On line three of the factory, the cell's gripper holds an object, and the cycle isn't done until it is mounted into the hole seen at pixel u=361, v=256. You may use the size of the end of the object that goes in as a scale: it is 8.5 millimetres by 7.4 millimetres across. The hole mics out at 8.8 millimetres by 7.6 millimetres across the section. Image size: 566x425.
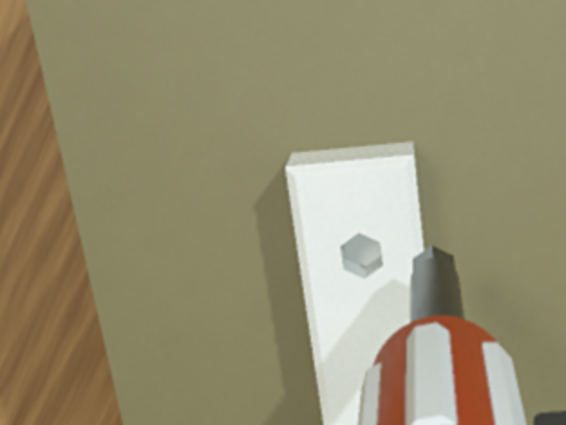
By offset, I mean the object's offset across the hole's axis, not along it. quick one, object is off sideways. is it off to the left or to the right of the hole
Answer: to the right
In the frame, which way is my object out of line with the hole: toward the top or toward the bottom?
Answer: top
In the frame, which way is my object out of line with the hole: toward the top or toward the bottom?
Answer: top
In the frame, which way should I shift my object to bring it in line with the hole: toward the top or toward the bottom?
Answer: bottom
